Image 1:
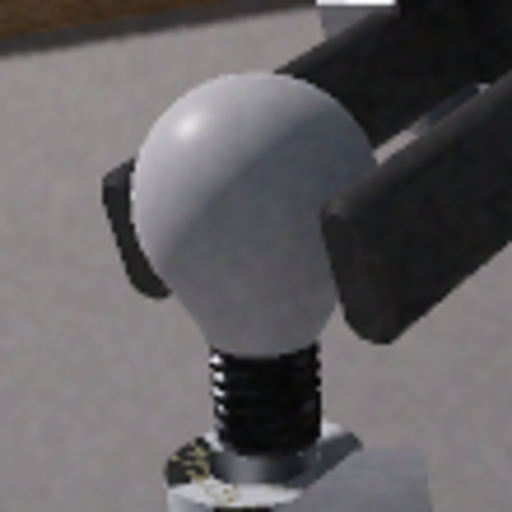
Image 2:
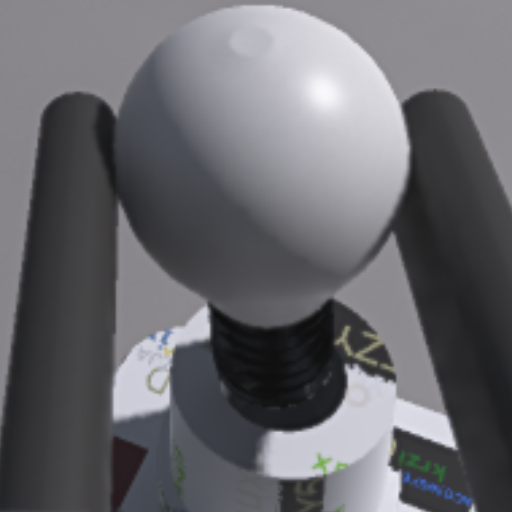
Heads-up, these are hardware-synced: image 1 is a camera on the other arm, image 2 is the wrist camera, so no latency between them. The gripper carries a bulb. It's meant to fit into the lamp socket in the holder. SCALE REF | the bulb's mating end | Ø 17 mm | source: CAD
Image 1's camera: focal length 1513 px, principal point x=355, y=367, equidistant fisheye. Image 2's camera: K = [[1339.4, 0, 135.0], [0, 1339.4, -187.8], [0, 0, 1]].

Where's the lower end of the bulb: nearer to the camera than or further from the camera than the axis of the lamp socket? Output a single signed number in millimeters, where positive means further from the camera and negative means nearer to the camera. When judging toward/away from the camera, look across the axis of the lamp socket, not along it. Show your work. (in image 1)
Image 1: leading end at x=269, y=435, lamp socket at x=263, y=459
Image 2: leading end at x=273, y=357, lamp socket at x=282, y=374
Let g be the gap along the axis, d the offset away from image 1's camera, and s the offset to the right in image 1
s ≈ 1.4 mm
In image 1 it looks 3.6 mm out along the axis: 0.91 g + 0.42 d = 3.6
In image 2 it looks -1.4 mm across the axis (right is positive): 0.82 d - 0.57 s = -1.4
Solving: g = 4.3 mm, d = -0.7 mm
So: -0.7
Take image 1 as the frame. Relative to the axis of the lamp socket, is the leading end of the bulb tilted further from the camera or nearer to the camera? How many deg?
3° further
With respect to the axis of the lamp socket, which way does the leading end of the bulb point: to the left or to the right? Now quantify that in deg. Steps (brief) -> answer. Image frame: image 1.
Leading end at x=269, y=435
50 mm back along its center line: x=252, y=119
If it were straight, that would be at x=226, y=117
The difference has a component of 25.5 px to the right
At about 7.03 px/mm, that's 25.5 / 7.03 = 3.6 mm
Its rear end leans asin(3.6 / 50) = 4° that way, so its leading end points to the left
So: 4° left
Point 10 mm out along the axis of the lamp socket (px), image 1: x=255, y=401
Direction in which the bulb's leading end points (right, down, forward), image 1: [0.02, 0.91, 0.41]
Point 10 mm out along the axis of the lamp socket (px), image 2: x=285, y=325
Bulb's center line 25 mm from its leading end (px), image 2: x=264, y=229
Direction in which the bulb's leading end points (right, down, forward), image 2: [0.10, 0.86, 0.51]
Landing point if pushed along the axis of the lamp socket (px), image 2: x=272, y=377
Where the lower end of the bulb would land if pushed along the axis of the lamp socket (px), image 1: x=272, y=460
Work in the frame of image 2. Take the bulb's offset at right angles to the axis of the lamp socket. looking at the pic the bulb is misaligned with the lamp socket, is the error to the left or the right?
to the left
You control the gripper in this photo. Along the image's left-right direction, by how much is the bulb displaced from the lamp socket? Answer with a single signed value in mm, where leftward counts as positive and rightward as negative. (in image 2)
+1.4 mm
